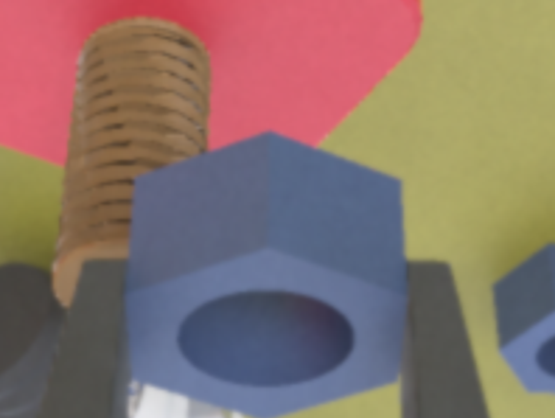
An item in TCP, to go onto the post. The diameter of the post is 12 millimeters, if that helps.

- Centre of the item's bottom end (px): (267, 220)
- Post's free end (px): (126, 289)
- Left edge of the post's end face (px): (52, 286)
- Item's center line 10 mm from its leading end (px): (266, 337)
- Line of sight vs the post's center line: 57°
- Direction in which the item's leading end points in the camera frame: [-0.02, -0.70, 0.71]
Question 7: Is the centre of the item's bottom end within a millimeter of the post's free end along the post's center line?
Yes
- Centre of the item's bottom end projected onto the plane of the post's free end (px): (268, 219)
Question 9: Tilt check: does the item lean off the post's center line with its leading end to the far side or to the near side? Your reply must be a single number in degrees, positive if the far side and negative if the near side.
0
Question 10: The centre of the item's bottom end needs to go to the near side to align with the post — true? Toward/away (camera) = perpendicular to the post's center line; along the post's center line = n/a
No
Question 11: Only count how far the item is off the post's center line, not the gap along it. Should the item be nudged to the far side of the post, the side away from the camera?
Yes
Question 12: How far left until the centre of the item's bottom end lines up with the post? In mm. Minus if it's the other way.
10.5
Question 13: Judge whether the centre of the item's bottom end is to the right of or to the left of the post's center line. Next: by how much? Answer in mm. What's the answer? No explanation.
10.5 mm right
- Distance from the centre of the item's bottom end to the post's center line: 14.4 mm
